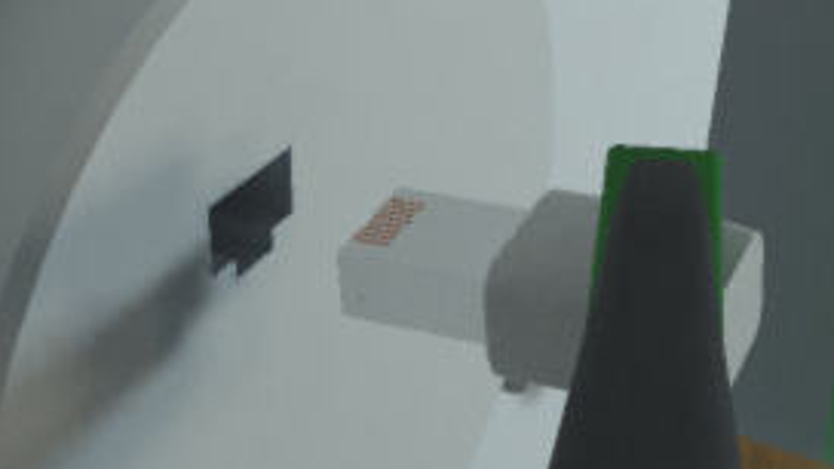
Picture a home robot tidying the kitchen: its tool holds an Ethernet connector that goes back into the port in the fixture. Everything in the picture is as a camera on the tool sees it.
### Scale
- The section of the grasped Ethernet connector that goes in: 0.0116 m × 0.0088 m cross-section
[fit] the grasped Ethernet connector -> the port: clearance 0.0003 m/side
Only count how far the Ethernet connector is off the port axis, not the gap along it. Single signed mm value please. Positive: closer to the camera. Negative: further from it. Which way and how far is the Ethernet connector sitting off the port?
-3
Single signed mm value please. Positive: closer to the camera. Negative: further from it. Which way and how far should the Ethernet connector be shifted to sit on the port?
3
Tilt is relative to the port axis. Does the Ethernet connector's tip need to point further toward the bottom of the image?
No
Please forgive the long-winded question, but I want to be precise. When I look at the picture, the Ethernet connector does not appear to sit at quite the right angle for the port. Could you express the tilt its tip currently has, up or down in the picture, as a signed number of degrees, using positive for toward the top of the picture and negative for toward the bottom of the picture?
-5.8°
